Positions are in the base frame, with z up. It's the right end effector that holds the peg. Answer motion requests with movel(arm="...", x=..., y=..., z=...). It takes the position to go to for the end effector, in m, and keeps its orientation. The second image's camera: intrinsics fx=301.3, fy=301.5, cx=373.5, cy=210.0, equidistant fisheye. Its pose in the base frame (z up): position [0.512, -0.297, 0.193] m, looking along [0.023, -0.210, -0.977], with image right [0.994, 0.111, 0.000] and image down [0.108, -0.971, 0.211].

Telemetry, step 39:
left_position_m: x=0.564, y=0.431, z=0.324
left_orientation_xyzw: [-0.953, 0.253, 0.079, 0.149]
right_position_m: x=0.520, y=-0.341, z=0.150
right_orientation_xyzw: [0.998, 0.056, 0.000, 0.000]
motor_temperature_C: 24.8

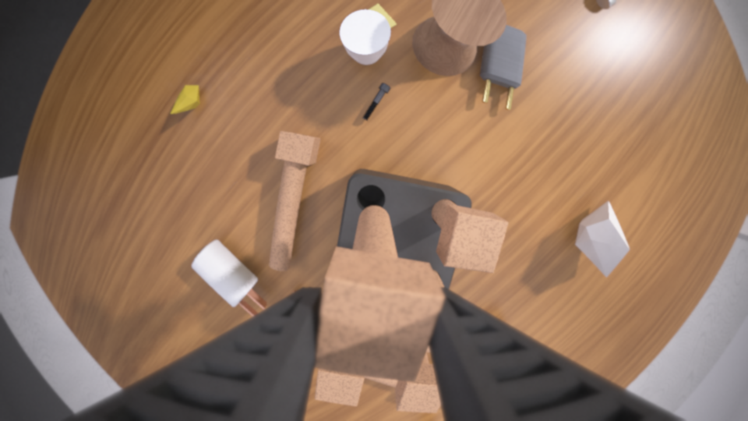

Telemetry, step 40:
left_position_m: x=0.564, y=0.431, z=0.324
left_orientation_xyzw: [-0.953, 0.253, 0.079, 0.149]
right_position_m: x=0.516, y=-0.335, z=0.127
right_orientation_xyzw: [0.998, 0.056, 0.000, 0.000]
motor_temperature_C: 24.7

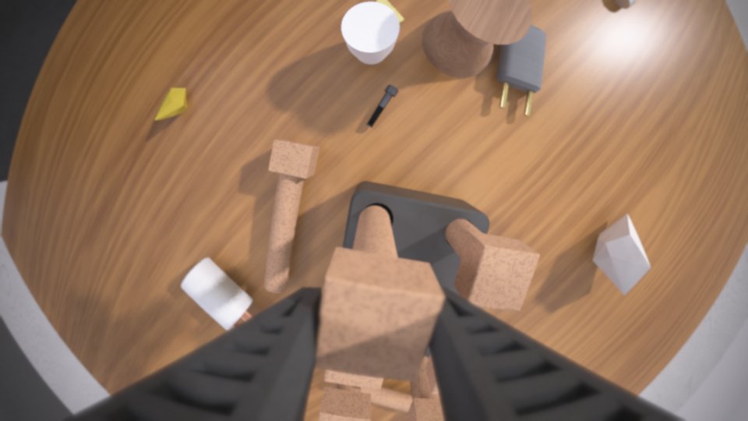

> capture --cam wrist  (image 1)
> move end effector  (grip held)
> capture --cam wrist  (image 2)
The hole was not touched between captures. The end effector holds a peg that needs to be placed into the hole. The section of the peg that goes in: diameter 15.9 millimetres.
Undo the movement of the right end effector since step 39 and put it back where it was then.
movel(arm="right", x=0.520, y=-0.341, z=0.150)

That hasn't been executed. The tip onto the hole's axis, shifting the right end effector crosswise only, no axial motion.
movel(arm="right", x=0.517, y=-0.334, z=0.127)

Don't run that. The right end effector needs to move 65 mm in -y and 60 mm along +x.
movel(arm="right", x=0.576, y=-0.400, z=0.127)
